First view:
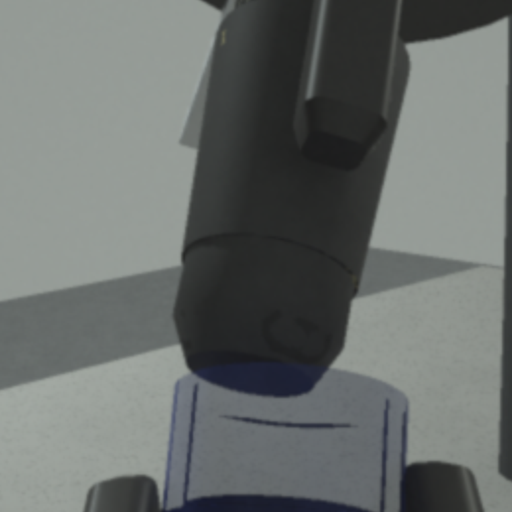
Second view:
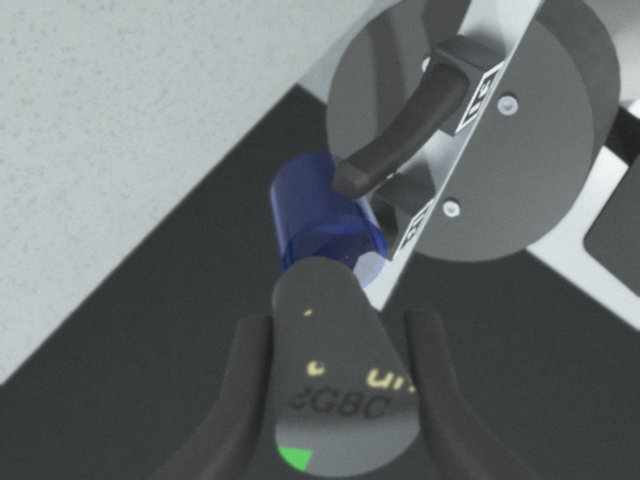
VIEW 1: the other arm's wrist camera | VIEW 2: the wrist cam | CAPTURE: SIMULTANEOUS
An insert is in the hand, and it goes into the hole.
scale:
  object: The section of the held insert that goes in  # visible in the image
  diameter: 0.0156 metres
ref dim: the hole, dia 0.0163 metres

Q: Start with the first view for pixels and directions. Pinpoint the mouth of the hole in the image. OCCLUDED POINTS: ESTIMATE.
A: (290, 398)

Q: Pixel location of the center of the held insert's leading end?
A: (249, 375)

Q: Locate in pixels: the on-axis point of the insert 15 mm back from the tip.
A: (279, 223)

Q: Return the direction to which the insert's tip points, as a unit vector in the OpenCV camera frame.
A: [-0.19, 0.93, -0.32]

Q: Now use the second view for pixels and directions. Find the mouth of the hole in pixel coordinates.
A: (335, 258)

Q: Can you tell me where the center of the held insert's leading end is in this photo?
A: (313, 283)

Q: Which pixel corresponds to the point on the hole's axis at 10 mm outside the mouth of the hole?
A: (346, 294)

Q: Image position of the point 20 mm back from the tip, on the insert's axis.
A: (332, 357)

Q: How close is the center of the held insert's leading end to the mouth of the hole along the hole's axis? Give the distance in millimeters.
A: 3 mm

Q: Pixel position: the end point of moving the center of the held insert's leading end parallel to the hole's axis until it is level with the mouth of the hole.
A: (311, 273)

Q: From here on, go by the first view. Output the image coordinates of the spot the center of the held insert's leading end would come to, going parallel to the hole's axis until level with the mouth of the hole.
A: (246, 407)

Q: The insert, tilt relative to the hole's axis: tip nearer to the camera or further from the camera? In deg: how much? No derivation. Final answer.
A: 1 deg nearer

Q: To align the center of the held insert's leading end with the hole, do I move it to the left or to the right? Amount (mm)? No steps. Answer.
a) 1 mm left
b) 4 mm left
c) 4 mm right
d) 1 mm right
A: c

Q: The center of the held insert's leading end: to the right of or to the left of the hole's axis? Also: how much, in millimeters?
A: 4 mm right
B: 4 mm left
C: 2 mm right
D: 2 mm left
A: B

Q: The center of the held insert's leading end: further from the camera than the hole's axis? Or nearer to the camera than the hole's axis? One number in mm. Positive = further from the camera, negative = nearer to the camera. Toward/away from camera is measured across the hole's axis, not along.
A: 4
